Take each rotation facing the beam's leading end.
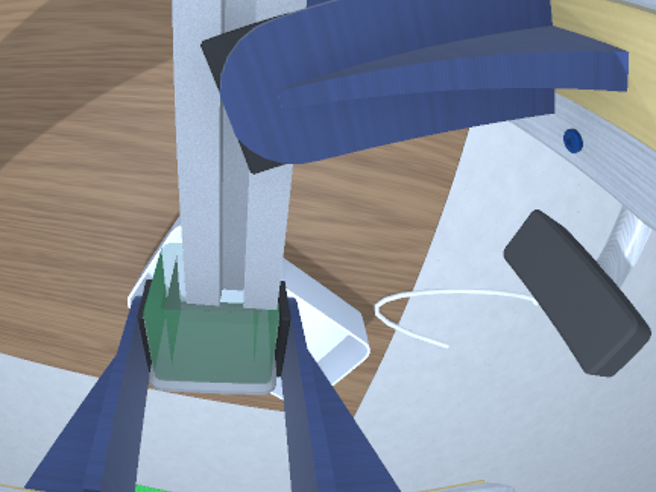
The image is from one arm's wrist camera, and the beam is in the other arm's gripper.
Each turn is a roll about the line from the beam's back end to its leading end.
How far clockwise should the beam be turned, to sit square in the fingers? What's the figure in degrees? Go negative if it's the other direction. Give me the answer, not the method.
+9
